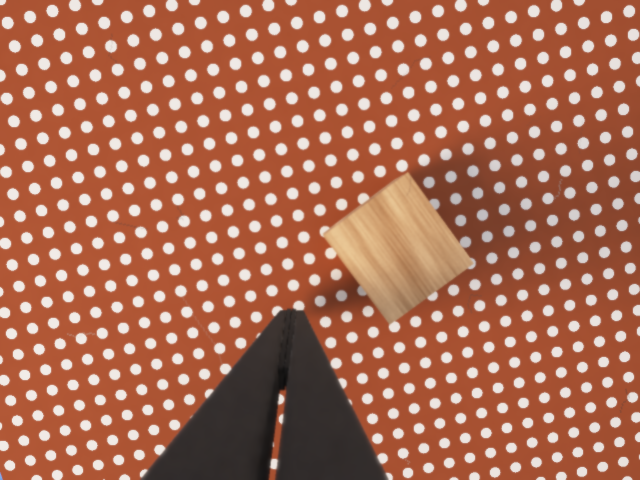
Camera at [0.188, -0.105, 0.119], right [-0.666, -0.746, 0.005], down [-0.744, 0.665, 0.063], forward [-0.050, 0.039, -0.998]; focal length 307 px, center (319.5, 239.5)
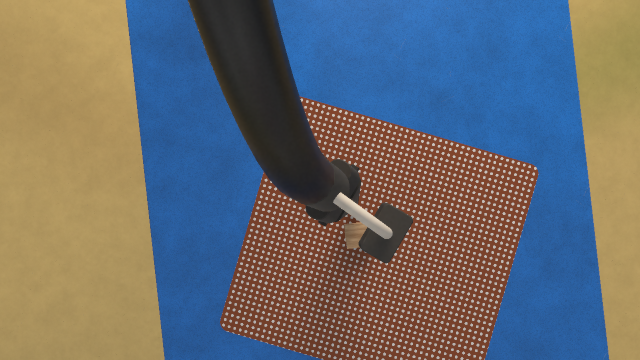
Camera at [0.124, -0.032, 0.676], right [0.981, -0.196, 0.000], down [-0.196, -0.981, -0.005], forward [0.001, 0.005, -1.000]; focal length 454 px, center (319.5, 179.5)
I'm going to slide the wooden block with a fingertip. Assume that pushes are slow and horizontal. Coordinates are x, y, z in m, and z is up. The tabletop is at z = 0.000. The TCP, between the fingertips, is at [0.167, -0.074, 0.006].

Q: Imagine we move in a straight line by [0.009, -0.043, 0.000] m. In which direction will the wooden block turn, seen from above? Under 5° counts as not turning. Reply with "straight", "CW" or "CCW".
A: CW
